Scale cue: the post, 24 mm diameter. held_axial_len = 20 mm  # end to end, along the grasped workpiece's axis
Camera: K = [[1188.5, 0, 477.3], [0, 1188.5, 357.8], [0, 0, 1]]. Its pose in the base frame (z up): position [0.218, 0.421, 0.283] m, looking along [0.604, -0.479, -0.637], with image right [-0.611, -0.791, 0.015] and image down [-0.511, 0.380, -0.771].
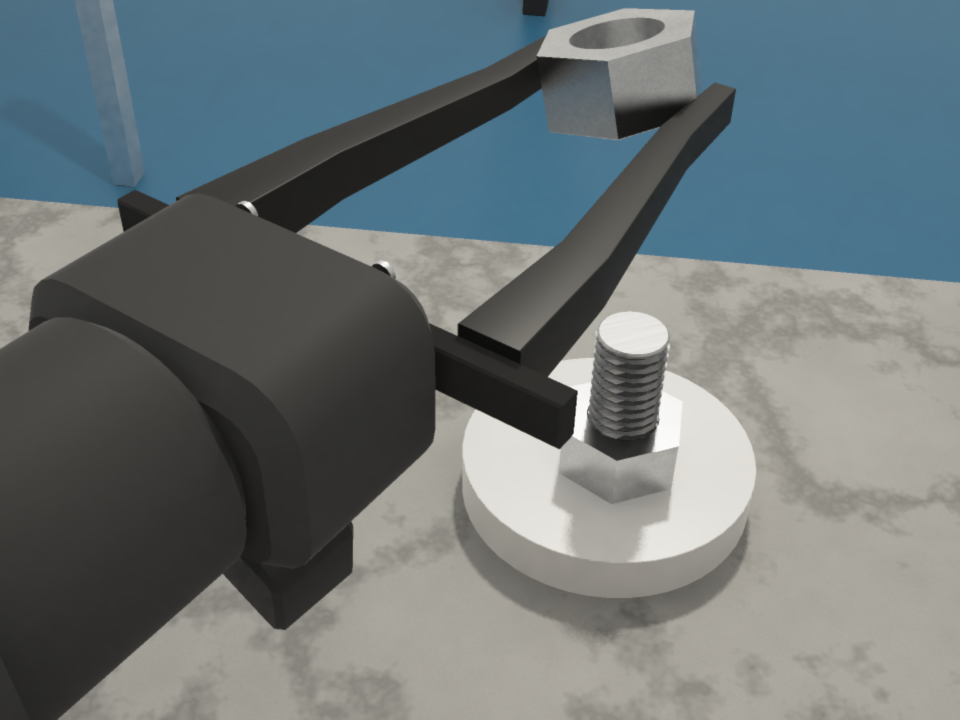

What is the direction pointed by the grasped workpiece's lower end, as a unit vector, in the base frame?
[-0.25, -0.06, -0.97]
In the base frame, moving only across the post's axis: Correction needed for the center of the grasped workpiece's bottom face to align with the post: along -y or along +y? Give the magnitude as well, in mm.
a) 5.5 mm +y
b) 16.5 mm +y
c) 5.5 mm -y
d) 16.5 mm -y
d
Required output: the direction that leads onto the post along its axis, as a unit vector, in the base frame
[0.00, 0.00, -1.00]
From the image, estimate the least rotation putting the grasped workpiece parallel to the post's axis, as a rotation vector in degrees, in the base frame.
[4, -14, 0]
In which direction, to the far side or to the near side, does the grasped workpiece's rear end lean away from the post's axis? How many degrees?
far side, 7°
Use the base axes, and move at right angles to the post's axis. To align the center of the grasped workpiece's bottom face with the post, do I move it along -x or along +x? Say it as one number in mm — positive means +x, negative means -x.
2.6
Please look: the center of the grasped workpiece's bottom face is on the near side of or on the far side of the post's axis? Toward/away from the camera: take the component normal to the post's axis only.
near side
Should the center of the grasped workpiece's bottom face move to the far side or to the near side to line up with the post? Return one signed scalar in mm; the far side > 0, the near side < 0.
13.9
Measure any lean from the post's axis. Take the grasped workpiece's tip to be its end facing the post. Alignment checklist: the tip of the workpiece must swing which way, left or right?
left
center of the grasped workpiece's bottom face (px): (626, 109)
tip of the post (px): (633, 332)
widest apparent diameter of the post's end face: 69 px
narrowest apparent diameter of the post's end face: 42 px
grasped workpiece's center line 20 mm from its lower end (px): (616, 34)
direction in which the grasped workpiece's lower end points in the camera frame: [0.19, 0.85, 0.50]
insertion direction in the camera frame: [-0.02, 0.77, 0.64]
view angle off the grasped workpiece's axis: 71°
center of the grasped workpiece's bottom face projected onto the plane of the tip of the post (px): (600, 356)
